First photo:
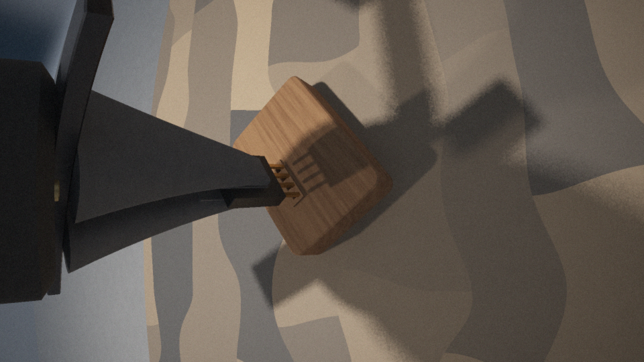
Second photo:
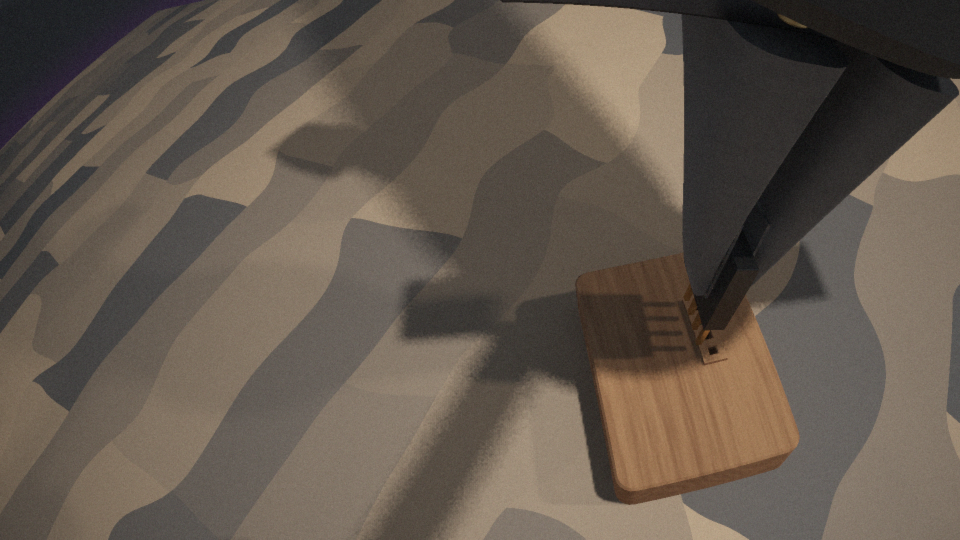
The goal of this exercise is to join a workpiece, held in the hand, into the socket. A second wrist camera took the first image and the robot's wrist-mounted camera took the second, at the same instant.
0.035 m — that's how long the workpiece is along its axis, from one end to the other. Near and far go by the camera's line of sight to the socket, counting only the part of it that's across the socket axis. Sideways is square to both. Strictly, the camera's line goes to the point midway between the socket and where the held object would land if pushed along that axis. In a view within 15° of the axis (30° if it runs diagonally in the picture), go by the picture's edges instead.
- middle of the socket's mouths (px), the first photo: (285, 182)
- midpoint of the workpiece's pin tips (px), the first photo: (290, 180)
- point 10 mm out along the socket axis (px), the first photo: (271, 178)
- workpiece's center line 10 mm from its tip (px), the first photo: (273, 180)
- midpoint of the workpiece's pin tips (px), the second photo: (692, 320)
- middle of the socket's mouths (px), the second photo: (704, 327)
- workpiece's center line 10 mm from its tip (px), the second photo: (703, 299)
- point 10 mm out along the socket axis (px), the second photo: (708, 307)
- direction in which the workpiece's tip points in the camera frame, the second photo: [0.00, 0.64, 0.77]
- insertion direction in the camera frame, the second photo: [0.22, 0.62, 0.76]
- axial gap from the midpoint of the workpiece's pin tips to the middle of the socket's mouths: 2 mm
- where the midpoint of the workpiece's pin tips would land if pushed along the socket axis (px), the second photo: (691, 323)
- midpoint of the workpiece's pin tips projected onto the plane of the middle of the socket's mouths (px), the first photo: (293, 180)
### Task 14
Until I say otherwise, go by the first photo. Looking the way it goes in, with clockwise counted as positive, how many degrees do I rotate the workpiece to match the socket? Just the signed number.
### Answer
-4.1
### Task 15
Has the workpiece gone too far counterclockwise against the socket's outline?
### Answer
No
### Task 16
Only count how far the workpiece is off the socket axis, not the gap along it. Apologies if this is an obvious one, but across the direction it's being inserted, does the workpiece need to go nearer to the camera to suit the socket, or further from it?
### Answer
further
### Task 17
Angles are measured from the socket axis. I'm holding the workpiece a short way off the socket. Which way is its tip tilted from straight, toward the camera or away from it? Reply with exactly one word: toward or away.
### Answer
toward
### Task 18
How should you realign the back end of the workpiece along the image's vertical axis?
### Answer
Tilt it up
